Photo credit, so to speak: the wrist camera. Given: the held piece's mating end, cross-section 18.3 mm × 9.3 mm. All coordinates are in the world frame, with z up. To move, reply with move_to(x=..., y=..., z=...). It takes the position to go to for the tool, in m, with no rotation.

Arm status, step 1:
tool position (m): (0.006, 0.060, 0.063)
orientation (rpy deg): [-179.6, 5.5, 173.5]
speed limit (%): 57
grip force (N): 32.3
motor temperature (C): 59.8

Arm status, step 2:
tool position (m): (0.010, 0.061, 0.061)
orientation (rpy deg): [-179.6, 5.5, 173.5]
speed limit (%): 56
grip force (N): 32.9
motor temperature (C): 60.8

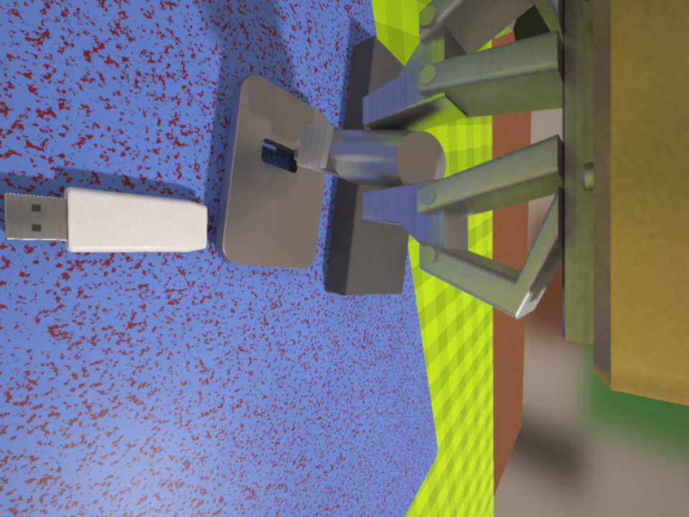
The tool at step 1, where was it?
(0.006, 0.060, 0.063)
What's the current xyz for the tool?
(0.010, 0.061, 0.061)
